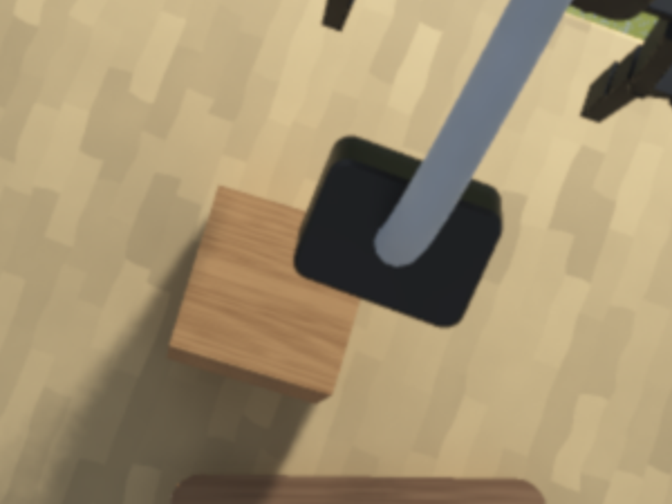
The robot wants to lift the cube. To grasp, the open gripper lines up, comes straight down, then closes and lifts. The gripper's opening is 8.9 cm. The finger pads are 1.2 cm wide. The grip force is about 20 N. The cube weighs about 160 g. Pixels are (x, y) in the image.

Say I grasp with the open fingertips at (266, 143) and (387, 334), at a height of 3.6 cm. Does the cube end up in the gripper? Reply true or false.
false
